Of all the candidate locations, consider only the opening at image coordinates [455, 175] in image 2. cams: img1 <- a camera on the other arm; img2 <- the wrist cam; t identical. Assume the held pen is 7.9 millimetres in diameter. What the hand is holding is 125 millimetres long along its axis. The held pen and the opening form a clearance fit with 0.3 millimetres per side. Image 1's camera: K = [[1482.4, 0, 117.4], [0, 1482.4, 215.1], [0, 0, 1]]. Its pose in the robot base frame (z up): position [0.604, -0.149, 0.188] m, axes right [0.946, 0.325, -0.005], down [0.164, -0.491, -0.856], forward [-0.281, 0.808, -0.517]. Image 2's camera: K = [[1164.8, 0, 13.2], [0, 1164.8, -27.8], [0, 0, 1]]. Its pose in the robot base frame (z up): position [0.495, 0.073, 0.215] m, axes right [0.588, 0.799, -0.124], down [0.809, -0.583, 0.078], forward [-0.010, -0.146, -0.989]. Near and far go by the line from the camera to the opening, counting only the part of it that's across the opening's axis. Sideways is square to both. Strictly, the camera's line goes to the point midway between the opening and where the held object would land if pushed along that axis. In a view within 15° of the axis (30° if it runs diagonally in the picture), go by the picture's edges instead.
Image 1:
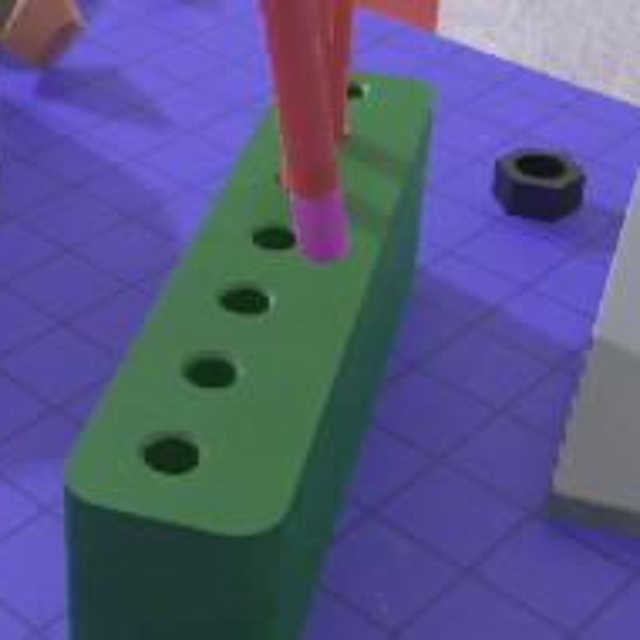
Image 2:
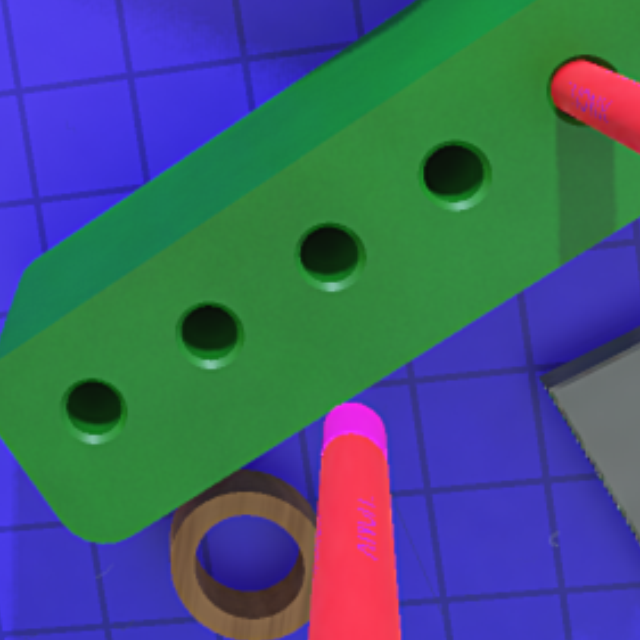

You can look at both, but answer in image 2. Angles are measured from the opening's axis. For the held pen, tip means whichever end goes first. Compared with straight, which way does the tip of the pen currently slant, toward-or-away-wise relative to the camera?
Away from the camera
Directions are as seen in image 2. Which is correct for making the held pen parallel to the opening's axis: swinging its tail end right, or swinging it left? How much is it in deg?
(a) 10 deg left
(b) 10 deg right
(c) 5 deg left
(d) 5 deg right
d
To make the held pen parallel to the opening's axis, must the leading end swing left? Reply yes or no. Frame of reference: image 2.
Yes
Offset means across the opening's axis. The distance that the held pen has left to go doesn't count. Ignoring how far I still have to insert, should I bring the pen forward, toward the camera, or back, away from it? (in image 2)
I should bring it forward.
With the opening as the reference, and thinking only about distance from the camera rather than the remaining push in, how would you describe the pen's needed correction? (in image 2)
Closer to the camera
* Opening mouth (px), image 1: (275, 235)
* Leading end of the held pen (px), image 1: (324, 252)
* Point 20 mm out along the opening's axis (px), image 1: (281, 140)
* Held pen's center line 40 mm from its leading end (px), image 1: (289, 25)
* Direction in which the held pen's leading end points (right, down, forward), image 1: [0.20, 0.84, 0.51]
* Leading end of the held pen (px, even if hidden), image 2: (354, 430)
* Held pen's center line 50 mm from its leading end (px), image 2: (354, 617)
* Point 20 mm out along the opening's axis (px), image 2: (494, 214)
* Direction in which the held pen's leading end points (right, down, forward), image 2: [0.28, 0.03, 0.96]
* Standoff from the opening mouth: 18.3 mm
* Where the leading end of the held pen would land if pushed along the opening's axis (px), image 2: (334, 373)
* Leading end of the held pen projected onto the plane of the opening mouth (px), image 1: (317, 345)
